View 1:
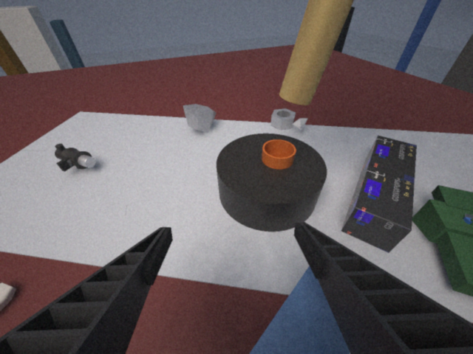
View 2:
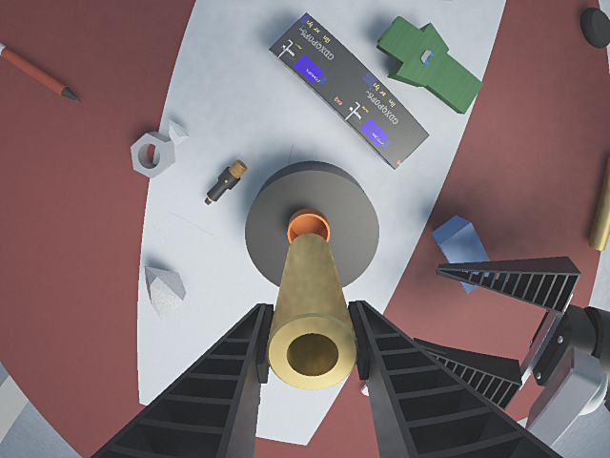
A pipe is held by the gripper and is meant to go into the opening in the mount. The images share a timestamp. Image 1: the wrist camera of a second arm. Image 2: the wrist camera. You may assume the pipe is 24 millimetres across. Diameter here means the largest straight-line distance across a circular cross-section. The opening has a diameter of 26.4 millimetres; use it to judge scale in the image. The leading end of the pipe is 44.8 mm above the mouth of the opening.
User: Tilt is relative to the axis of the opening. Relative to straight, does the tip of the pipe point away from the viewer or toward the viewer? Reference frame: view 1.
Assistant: toward

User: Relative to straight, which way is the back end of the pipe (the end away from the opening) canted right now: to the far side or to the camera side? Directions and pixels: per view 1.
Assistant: Far side

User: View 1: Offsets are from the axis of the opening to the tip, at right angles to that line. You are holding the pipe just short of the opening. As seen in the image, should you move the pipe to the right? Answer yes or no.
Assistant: No

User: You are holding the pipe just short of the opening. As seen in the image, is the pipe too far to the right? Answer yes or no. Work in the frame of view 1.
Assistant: Yes

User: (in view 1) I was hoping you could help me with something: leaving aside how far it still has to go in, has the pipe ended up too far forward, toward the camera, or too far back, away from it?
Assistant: back

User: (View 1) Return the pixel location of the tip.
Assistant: (294,98)

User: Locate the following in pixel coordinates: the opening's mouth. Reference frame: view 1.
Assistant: (279,148)

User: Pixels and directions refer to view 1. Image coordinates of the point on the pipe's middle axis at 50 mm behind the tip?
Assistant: (325,14)

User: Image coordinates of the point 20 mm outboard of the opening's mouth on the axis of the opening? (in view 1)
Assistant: (282,128)

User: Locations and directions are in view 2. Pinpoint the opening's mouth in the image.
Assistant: (308,233)

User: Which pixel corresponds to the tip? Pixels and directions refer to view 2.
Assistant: (309,254)

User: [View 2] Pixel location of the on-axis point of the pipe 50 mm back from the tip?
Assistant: (310,285)

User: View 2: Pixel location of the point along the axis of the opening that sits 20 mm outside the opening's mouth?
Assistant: (309,246)

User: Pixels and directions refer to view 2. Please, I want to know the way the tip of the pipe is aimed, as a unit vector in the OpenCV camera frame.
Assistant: [-0.03, -0.17, 0.98]

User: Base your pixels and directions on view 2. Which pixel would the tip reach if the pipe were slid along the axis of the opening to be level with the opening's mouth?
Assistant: (308,225)

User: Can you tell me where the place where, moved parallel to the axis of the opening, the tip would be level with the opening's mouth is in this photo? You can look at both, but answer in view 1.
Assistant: (285,147)
